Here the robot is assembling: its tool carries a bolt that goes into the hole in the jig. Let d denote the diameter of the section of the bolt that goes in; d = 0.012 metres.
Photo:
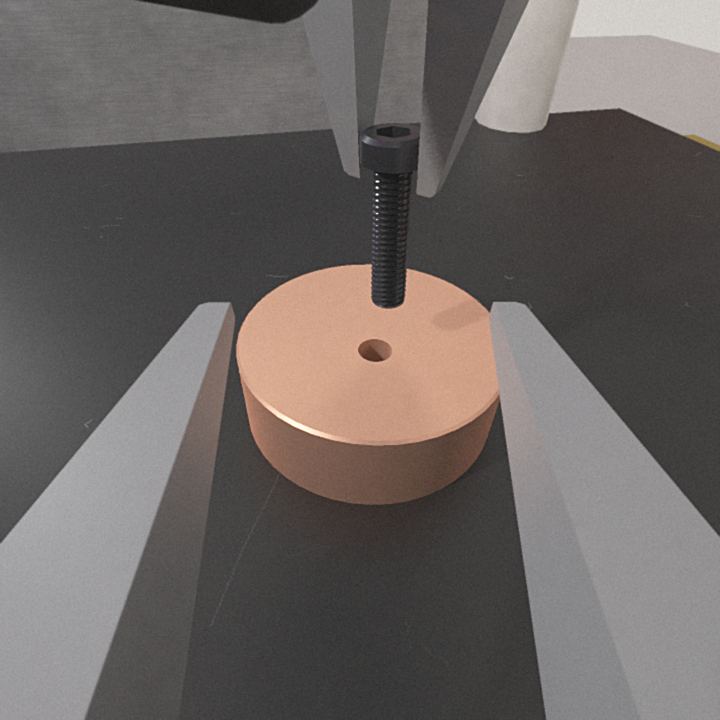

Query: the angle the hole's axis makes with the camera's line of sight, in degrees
48
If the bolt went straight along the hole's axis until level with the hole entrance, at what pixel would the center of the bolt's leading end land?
(384, 346)
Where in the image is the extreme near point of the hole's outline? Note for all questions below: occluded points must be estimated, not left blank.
(374, 361)
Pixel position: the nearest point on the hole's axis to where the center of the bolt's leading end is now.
(378, 303)
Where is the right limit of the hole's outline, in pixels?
(392, 351)
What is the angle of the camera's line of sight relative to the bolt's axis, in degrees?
55
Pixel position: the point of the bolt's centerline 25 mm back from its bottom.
(390, 233)
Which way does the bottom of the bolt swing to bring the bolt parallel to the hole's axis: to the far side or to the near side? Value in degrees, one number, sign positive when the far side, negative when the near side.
+1
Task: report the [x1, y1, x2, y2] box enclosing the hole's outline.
[358, 339, 392, 361]
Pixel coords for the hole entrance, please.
(375, 350)
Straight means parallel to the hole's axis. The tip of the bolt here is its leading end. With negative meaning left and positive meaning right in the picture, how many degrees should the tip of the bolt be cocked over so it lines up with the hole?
-2°
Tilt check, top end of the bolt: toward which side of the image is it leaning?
Left
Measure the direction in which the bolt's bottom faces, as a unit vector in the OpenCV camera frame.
[0.01, 0.75, 0.66]
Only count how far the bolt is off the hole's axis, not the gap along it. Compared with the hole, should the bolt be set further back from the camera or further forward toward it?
Further forward
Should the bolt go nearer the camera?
Yes
